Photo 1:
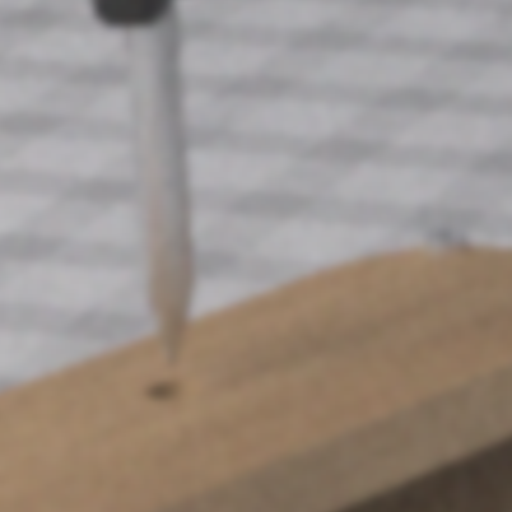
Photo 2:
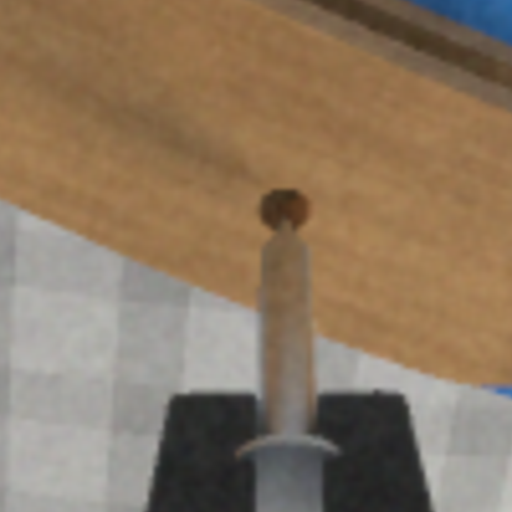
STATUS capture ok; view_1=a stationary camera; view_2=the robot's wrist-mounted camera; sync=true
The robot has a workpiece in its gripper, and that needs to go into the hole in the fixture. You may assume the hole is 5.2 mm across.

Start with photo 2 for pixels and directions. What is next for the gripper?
It's lined up and straight, so guide it straight in.
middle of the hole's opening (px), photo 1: [172, 390]
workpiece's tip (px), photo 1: [172, 364]
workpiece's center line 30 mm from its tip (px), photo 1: [153, 36]
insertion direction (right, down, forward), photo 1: [0.04, 0.98, 0.21]
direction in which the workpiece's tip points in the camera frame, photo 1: [0.04, 0.98, 0.21]
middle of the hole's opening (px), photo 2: [284, 210]
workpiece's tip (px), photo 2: [285, 220]
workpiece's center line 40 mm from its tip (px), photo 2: [288, 471]
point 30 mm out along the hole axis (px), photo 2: [286, 380]
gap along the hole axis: 2.5 mm
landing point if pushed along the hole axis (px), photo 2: [284, 208]
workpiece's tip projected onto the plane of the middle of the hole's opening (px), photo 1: [174, 391]
